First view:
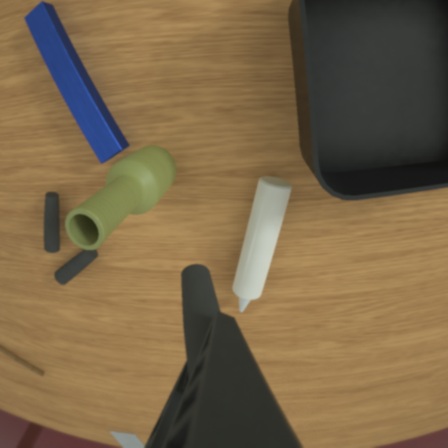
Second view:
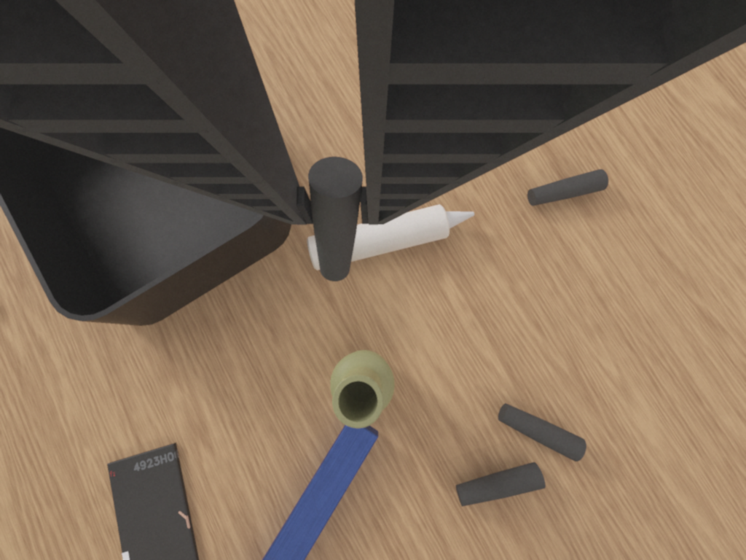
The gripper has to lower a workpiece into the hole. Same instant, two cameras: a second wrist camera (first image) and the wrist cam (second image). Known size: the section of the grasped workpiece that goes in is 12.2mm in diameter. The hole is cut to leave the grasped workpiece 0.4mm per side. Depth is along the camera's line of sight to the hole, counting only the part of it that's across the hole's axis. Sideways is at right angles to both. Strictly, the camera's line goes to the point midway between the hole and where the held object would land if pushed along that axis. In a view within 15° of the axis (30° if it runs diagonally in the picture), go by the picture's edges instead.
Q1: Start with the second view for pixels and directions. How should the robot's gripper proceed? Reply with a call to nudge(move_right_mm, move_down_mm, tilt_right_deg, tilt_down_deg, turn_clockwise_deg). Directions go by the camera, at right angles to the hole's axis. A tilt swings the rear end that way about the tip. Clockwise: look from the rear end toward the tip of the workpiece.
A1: nudge(7.9, 43.8, -5, 18, 0)
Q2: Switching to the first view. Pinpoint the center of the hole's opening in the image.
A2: (83, 230)
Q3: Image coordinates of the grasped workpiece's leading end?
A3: (195, 274)
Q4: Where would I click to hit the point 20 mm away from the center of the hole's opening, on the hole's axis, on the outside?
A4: (56, 255)
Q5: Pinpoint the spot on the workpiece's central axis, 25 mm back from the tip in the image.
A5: (204, 333)
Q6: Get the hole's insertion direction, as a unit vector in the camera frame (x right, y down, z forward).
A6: [0.00, -0.23, 0.97]
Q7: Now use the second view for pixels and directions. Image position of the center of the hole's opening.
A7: (357, 401)
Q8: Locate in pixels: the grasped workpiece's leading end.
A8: (334, 268)
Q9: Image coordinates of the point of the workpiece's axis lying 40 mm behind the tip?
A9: (335, 188)
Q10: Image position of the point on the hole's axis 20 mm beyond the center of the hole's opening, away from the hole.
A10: (355, 412)
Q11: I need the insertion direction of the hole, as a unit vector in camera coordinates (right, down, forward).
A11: [0.00, 0.16, 0.99]
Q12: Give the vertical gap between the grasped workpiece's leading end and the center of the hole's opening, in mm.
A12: 4 mm
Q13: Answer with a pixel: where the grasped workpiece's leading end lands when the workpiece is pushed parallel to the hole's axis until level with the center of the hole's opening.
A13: (335, 270)
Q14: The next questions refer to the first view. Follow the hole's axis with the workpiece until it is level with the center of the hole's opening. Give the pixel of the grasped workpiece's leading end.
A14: (197, 268)
